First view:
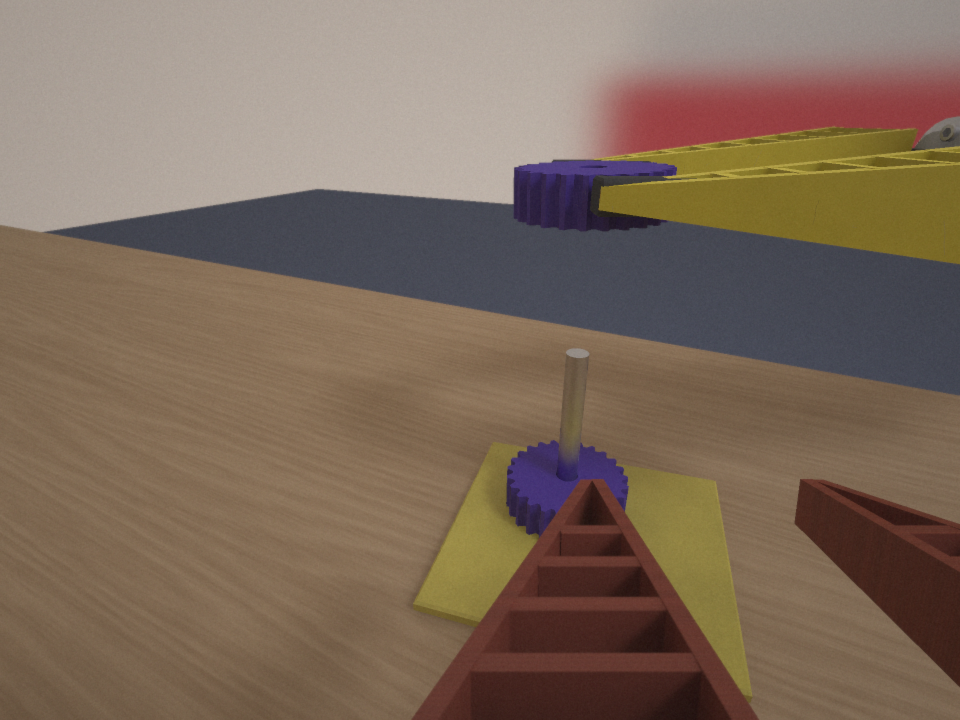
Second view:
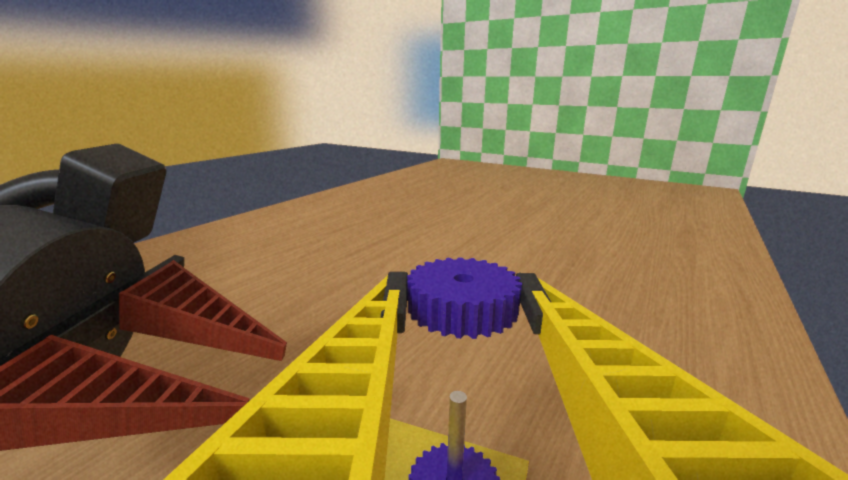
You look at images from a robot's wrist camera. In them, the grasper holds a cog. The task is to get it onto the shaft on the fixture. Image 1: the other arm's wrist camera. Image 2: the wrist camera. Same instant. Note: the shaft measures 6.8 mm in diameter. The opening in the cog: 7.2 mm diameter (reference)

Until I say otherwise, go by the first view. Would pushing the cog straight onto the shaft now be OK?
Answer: Yes. It's lined up and straight, so guide it straight on.
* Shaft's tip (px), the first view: (577, 353)
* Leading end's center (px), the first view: (589, 215)
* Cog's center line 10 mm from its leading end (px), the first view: (592, 175)
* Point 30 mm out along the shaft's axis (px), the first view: (586, 252)
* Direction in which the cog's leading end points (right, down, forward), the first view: [0.02, 0.90, 0.43]
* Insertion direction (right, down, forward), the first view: [0.00, 0.90, 0.43]
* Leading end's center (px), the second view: (462, 308)
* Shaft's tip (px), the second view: (458, 396)
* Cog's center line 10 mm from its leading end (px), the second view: (463, 283)
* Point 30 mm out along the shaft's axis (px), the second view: (461, 331)
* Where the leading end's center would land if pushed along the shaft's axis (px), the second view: (458, 396)
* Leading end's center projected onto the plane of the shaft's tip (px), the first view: (577, 353)

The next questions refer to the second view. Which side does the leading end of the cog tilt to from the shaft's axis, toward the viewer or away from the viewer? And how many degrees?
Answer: 1 deg toward

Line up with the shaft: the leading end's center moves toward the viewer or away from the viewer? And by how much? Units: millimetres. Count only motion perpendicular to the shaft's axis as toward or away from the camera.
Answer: 0 mm
